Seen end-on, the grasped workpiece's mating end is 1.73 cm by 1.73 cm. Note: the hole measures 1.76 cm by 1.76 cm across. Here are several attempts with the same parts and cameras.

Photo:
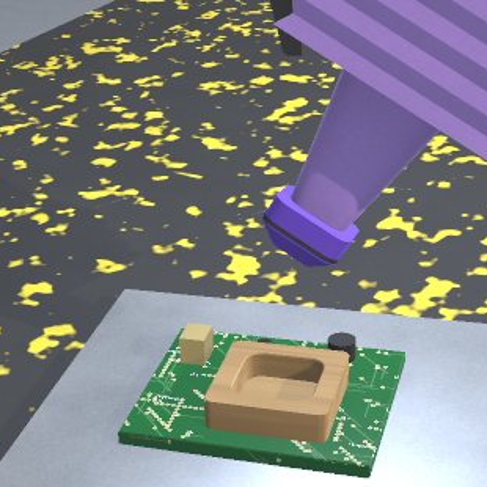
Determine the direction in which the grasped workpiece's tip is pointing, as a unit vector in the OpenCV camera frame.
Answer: [-0.46, 0.74, 0.49]

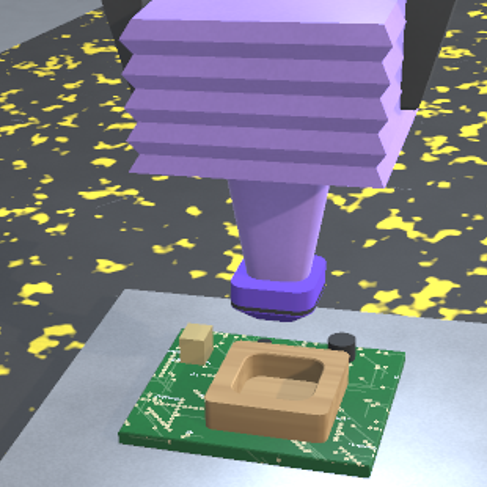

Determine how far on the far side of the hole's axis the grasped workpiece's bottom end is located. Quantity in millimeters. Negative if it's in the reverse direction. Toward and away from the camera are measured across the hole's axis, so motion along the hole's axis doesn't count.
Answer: 0

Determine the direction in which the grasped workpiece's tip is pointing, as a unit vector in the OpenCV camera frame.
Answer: [0.08, 0.81, 0.58]

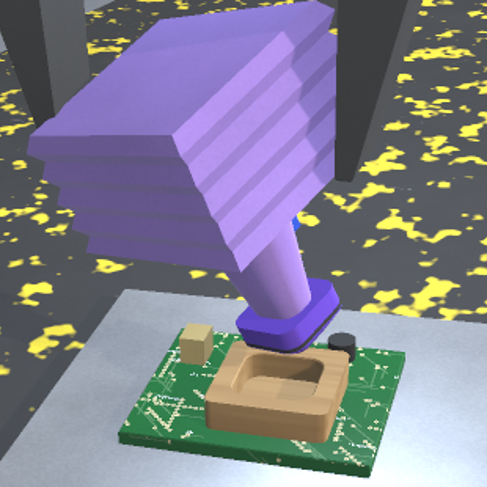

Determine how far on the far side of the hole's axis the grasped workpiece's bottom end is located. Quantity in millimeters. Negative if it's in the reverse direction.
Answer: 0

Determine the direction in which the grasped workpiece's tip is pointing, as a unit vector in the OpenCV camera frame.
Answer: [0.47, 0.69, 0.55]

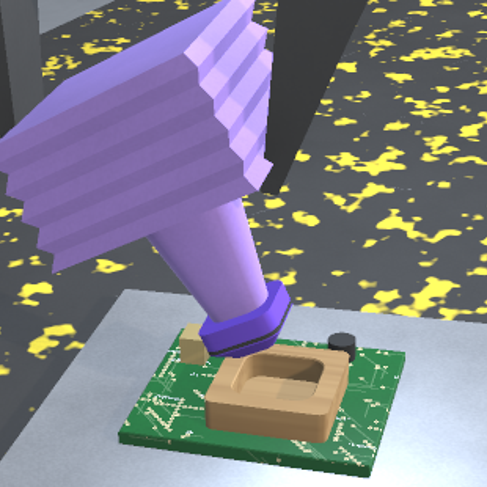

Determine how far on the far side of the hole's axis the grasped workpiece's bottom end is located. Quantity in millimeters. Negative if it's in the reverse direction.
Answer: 1

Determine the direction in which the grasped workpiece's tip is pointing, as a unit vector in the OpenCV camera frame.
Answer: [0.48, 0.79, 0.39]

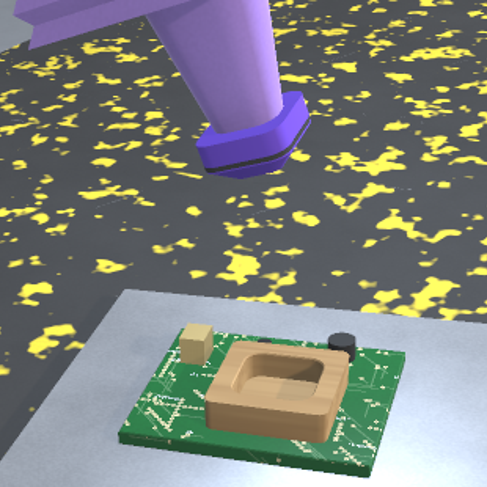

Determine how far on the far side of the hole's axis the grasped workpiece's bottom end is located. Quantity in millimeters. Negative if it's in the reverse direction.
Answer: -11

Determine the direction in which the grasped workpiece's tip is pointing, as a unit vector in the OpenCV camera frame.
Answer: [0.39, 0.77, 0.52]

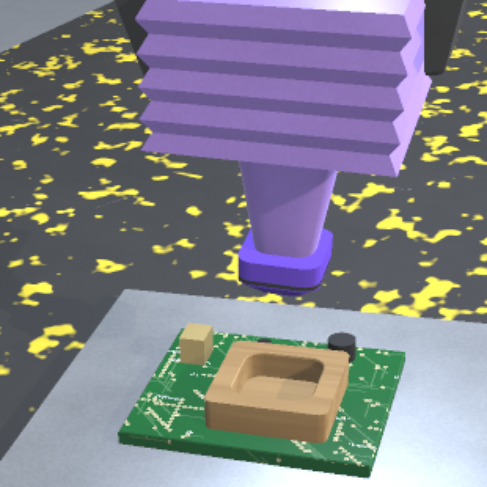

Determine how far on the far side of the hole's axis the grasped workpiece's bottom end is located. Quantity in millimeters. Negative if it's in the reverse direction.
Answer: 5

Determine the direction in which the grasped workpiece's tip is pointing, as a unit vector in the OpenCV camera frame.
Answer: [0.06, 0.76, 0.65]

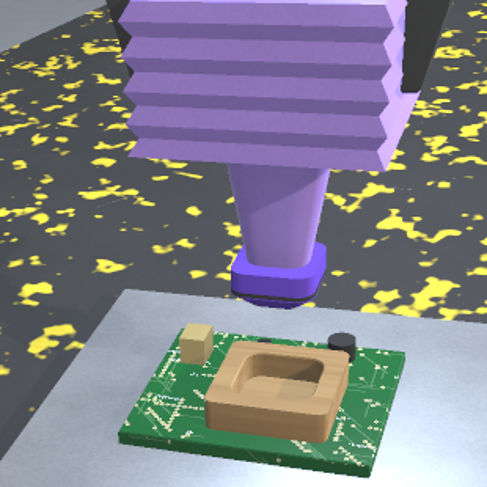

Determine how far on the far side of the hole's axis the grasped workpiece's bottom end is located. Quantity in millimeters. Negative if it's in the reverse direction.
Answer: 0

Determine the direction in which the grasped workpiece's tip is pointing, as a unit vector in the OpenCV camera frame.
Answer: [0.08, 0.81, 0.58]

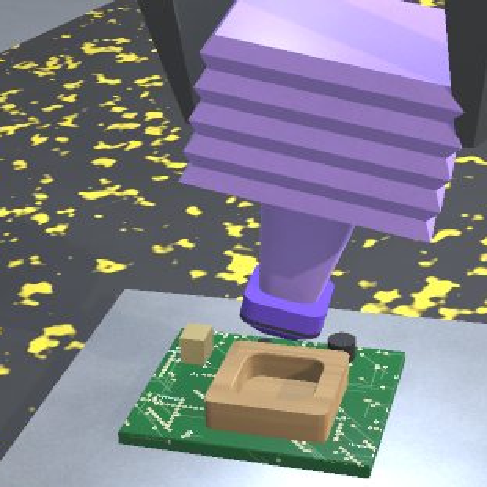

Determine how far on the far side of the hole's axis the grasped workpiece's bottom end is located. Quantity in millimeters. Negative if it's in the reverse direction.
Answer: 2

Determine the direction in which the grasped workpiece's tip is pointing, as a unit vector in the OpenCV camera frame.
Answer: [-0.11, 0.76, 0.64]
